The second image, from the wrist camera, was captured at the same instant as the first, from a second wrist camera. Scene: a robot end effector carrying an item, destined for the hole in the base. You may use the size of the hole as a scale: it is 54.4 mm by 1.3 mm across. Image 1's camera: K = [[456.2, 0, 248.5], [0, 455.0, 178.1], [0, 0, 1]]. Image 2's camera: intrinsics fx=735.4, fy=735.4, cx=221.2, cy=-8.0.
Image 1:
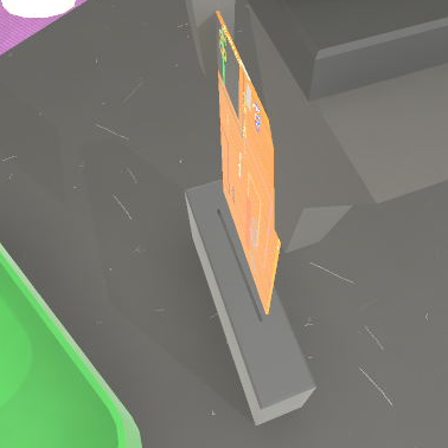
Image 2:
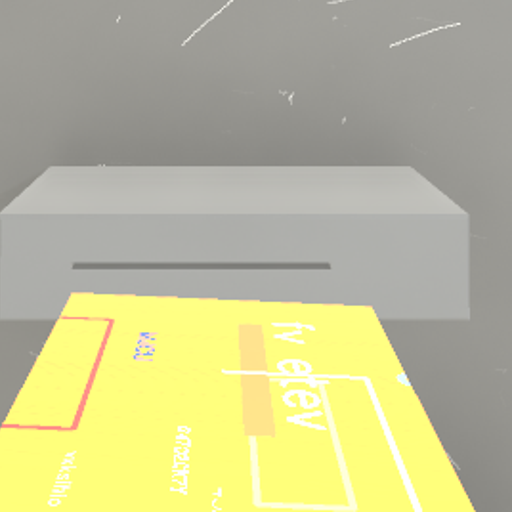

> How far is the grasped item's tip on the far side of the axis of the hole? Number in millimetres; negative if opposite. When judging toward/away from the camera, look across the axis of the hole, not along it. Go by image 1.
-4

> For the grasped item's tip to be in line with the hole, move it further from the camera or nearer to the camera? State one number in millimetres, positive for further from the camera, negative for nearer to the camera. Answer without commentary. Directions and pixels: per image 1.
4

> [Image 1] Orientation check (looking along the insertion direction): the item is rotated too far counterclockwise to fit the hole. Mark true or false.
False

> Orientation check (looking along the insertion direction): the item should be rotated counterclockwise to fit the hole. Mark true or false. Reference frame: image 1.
True

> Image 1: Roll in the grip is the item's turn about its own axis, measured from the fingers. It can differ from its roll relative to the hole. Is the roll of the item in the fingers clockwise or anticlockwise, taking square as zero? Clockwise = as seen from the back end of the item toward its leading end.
Clockwise
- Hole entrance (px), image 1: (238, 261)
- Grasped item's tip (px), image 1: (243, 247)
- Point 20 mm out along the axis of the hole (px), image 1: (238, 239)
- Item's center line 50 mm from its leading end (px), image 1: (246, 172)
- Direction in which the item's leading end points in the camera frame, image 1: [-0.02, 0.57, 0.82]
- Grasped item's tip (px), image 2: (221, 301)
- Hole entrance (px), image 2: (201, 266)
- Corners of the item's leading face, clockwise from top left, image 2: (80, 292), (363, 305), (363, 310), (80, 297)
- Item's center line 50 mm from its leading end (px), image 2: (221, 477)
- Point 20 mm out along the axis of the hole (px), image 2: (198, 304)
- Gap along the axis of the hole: 21 mm
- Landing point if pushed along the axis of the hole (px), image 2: (221, 262)
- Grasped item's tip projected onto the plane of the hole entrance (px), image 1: (243, 269)

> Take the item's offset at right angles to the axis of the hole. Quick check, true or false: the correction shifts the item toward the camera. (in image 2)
False
